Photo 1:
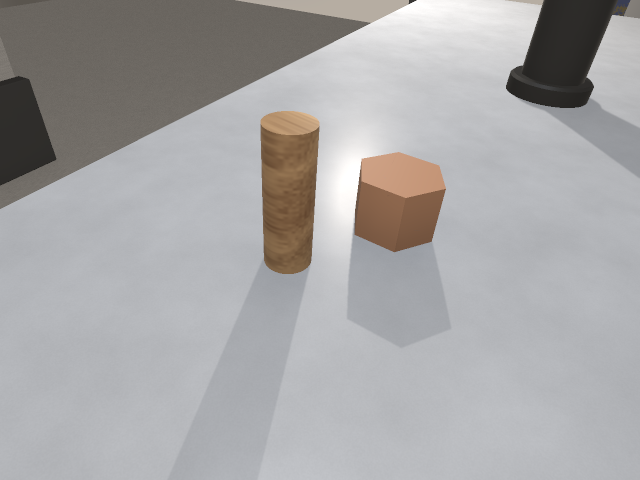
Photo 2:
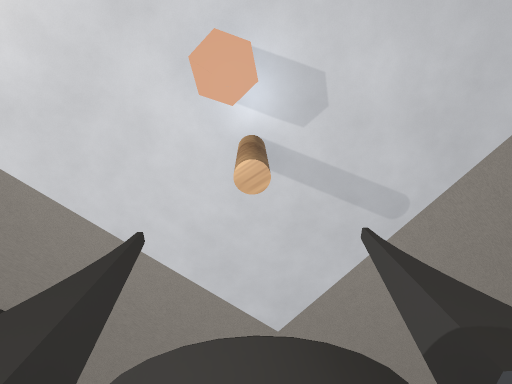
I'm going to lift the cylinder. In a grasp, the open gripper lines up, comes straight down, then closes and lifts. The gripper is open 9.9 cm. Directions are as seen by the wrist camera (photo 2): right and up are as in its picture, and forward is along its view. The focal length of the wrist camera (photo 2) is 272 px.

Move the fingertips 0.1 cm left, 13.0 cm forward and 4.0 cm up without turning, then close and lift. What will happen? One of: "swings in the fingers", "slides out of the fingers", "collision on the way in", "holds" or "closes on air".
holds

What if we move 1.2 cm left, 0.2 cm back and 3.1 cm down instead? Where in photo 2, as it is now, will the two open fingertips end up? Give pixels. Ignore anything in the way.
(115, 306) and (337, 301)

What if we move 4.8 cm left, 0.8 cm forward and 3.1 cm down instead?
(49, 298) and (255, 293)

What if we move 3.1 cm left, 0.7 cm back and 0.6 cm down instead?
(64, 252) and (295, 248)
